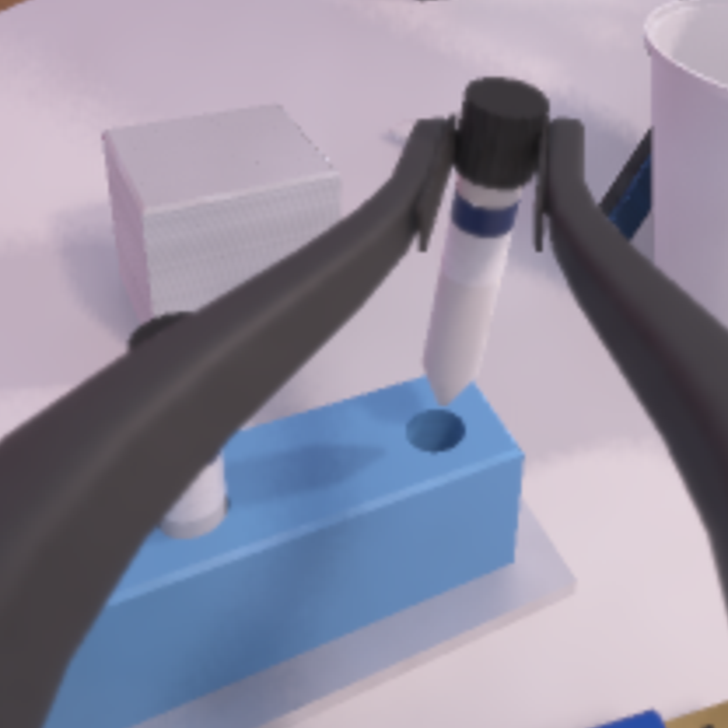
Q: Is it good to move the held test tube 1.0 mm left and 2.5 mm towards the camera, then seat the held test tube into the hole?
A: Not yet. That move goes the wrong way. Swing the held test tube's top 7 deg left and 4 deg away from the camera, pivoting on its tip. Move the held test tube 1.0 mm left and 2.5 mm away from the camera. Then push it straight in.
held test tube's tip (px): (443, 400)
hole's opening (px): (435, 430)
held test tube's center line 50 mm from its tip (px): (504, 113)
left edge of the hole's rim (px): (405, 430)
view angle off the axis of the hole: 46 deg
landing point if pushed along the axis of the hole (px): (441, 441)
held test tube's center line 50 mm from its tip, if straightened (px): (458, 95)
